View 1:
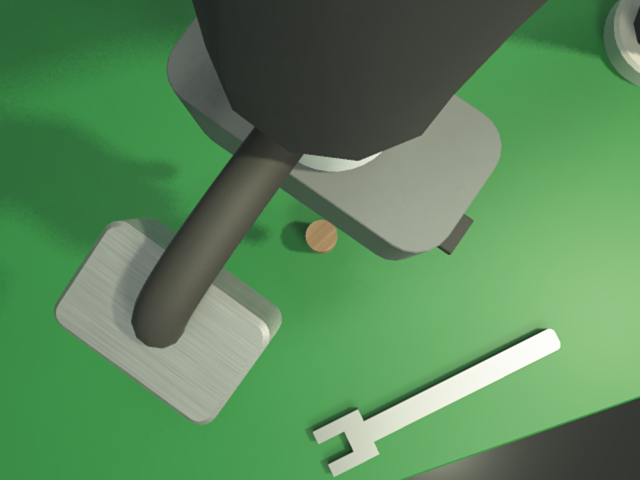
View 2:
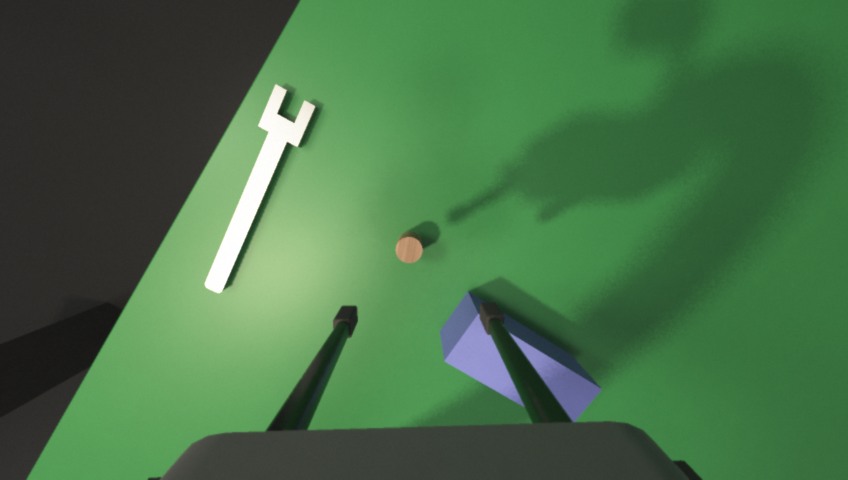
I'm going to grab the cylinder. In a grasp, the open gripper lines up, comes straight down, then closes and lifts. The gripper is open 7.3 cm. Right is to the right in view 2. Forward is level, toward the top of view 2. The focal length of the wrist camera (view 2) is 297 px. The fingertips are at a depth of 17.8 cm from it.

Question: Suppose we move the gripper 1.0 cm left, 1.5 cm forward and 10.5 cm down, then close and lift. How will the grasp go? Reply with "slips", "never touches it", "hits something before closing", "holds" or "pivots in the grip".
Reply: holds
